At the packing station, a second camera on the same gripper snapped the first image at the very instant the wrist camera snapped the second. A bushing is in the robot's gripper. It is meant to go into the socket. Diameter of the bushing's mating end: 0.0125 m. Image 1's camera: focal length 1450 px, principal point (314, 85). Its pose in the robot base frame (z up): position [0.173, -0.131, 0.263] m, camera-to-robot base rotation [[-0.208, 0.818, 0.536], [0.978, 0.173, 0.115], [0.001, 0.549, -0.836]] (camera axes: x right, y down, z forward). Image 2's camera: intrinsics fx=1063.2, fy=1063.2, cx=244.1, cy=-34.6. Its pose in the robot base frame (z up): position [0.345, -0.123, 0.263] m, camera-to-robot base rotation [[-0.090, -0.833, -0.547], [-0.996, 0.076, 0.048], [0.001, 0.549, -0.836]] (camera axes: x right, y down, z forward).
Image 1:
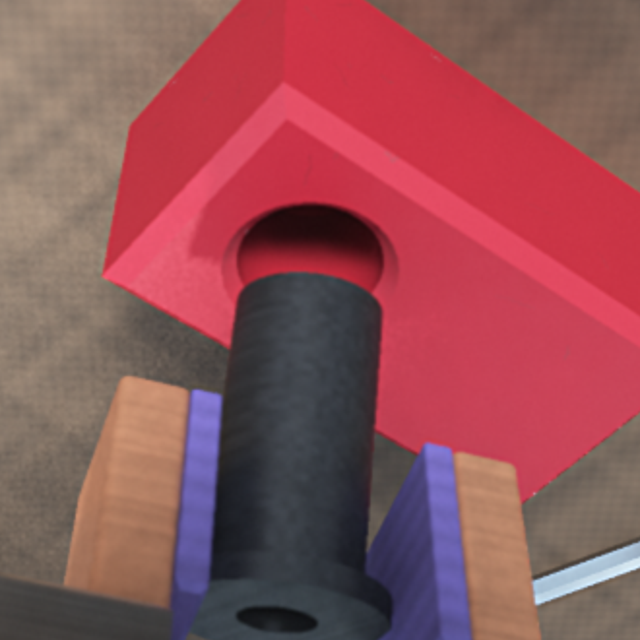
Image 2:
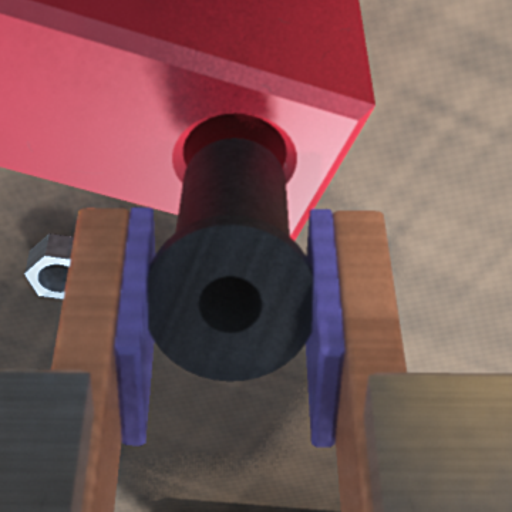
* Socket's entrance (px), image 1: (310, 272)
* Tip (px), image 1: (309, 309)
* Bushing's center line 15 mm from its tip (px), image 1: (291, 478)
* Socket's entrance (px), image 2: (234, 160)
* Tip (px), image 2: (234, 186)
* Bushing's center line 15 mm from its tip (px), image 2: (232, 248)
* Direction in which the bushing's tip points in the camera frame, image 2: [0.01, -0.24, 0.97]
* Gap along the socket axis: 5 mm
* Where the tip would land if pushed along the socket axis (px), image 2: (234, 159)
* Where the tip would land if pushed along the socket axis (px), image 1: (309, 273)
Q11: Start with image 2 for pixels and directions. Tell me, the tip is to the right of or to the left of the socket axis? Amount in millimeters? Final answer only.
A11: 0 mm
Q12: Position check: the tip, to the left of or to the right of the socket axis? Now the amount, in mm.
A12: 0 mm
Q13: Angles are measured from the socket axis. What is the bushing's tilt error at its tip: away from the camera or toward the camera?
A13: The tip is off by 20° away from the camera.
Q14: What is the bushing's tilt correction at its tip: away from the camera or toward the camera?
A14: The tip needs 20° toward the camera.
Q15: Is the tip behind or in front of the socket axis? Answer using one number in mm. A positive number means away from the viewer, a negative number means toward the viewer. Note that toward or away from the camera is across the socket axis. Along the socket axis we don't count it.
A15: 0
